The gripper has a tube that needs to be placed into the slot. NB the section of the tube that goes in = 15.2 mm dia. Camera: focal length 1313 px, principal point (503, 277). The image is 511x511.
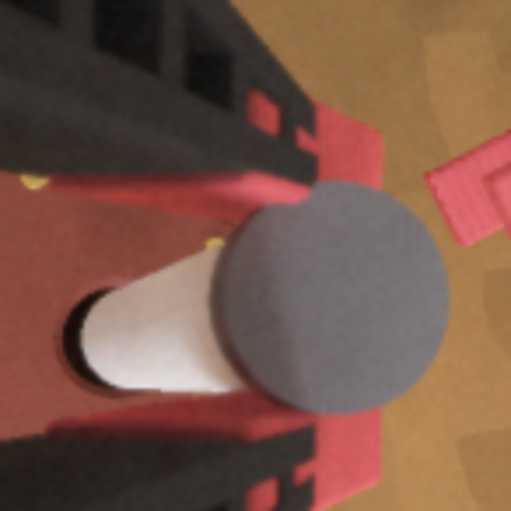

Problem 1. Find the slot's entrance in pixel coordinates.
(116, 337)
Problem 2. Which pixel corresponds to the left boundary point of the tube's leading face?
(86, 337)
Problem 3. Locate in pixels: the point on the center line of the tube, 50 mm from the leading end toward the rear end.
(200, 324)
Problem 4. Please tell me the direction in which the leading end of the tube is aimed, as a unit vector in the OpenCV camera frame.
[-0.41, 0.07, 0.91]
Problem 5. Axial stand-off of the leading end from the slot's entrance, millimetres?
Unclear from nearly end-on: about 0 to 14 mm. A side view would help.
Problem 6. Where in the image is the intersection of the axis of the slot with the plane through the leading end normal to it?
(127, 337)
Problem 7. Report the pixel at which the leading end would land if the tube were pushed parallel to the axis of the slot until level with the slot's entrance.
(123, 337)
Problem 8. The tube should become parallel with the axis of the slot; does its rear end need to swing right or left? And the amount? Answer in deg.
right, 1 degree
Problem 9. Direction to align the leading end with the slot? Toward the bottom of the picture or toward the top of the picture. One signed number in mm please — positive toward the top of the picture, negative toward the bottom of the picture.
0.0
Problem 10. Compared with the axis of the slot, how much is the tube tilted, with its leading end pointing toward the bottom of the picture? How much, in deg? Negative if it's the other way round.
+2
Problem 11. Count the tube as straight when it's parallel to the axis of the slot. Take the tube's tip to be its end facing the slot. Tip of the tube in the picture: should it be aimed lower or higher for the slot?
higher
